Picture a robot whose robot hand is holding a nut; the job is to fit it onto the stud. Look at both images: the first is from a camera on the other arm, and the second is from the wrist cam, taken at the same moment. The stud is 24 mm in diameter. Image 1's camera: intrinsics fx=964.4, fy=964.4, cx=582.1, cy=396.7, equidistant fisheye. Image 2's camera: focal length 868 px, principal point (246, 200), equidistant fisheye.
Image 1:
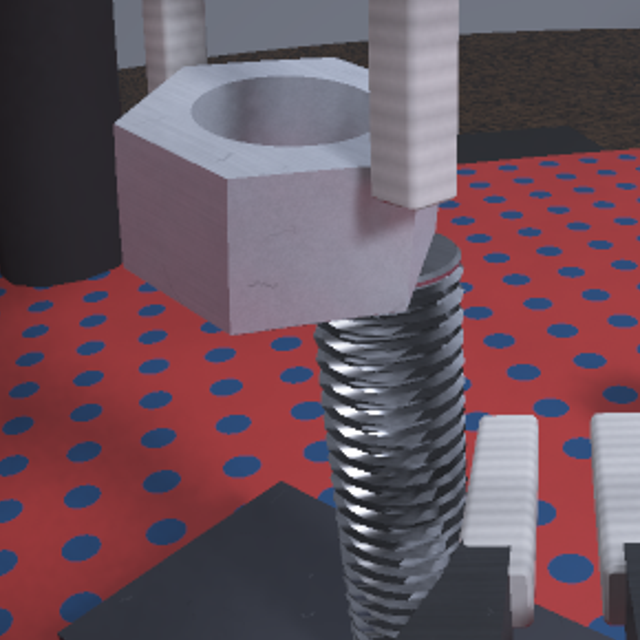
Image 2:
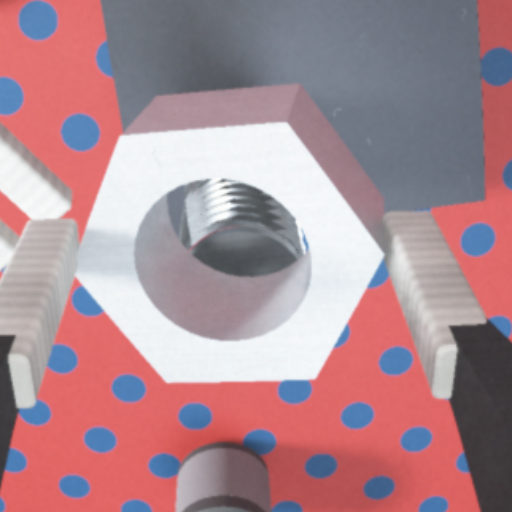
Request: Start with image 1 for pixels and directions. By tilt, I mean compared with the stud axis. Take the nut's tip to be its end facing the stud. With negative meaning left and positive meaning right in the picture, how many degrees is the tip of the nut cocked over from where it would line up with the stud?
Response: -6°
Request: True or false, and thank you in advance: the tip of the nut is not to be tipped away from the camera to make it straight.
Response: True
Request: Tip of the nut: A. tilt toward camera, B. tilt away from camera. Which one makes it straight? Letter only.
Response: A
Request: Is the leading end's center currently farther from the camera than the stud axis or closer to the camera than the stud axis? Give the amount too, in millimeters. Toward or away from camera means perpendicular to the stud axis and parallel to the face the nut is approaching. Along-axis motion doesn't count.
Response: Closer, 10.7 mm
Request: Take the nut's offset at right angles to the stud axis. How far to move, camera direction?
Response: 10.7 mm away from the camera.
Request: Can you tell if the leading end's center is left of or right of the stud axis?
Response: Left
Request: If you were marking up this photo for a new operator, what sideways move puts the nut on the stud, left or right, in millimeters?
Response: Right, 14.4 mm
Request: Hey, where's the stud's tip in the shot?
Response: (384, 252)
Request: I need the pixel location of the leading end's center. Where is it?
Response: (284, 248)
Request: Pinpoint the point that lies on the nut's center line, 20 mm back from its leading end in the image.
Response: (288, 110)
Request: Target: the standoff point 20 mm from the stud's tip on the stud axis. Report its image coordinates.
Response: (379, 122)
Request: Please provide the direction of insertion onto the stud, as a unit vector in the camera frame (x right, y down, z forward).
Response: [-0.04, 0.86, 0.51]
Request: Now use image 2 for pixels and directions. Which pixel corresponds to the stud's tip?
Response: (242, 289)
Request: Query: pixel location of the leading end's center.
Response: (243, 206)
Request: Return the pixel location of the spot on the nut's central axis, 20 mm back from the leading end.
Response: (222, 262)
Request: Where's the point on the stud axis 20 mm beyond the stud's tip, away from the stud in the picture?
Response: (245, 350)
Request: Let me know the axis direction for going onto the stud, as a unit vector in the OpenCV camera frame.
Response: [-0.03, -0.38, 0.93]
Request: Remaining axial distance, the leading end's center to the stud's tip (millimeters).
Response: 6.2 mm
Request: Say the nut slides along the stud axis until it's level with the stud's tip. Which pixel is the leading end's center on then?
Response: (242, 192)
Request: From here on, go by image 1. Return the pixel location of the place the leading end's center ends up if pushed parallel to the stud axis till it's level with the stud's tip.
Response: (288, 289)
